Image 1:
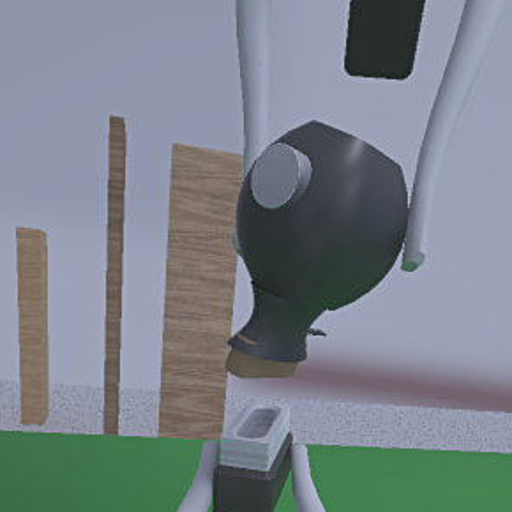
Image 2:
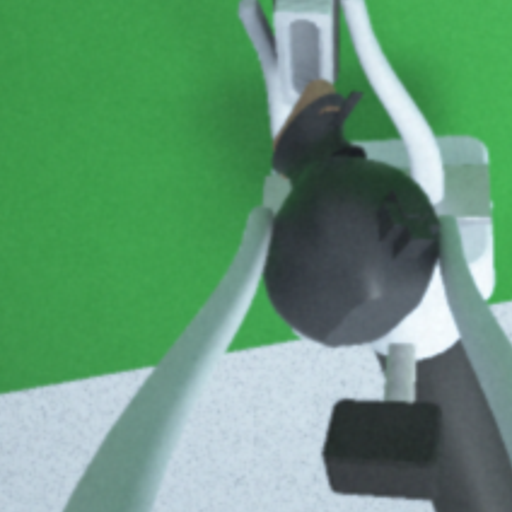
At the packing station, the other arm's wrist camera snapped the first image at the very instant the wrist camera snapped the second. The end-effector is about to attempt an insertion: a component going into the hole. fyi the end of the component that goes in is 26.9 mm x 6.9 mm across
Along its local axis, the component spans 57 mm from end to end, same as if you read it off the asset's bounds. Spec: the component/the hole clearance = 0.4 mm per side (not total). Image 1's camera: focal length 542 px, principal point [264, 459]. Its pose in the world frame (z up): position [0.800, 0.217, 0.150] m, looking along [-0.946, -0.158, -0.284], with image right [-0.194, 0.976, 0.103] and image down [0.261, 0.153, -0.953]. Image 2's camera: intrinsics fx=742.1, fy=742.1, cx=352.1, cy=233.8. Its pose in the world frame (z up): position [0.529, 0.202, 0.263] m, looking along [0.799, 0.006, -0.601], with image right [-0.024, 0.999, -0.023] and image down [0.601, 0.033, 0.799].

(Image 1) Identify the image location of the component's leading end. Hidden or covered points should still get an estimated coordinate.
[260, 371]
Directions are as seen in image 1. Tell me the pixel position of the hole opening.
[258, 419]
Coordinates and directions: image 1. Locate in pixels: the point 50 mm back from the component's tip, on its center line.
[344, 176]
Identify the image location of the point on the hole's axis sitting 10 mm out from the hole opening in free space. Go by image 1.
[260, 385]
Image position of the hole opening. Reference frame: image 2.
[304, 63]
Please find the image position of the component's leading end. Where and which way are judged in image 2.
[300, 115]
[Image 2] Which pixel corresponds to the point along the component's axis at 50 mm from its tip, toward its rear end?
[362, 293]
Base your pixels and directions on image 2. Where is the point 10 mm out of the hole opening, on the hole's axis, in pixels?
[301, 93]
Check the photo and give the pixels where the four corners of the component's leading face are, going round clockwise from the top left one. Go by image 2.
[311, 77], [335, 81], [291, 148], [269, 146]
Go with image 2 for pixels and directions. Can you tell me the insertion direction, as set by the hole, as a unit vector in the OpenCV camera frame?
[0.04, -0.87, 0.49]
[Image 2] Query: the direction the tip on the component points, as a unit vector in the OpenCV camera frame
[-0.30, -0.84, 0.46]
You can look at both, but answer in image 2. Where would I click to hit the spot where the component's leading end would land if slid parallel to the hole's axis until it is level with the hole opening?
[305, 70]
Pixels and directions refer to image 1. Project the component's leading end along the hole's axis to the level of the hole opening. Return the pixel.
[256, 422]
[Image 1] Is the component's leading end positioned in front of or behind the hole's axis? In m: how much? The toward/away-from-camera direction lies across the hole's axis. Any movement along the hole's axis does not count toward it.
In front, 0.0027 m
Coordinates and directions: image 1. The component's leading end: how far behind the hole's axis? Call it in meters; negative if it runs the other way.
-0.0027
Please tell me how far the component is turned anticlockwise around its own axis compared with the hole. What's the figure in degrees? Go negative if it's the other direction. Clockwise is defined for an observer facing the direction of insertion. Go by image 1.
-28
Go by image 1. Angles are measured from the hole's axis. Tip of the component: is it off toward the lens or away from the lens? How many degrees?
Away from the lens, 4°
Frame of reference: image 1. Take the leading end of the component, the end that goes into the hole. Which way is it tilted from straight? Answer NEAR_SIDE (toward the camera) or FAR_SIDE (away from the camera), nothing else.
FAR_SIDE
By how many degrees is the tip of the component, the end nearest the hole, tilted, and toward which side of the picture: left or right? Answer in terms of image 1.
19° to the left
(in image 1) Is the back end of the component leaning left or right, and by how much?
Right, 19°
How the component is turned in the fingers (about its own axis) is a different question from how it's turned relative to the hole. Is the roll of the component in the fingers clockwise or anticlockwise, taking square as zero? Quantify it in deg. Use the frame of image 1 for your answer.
Clockwise, 28 degrees
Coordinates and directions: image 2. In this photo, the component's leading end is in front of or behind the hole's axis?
Behind
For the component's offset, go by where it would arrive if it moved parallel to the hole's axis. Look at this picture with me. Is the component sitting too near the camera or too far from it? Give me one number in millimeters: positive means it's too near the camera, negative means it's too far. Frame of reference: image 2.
-2.7 mm
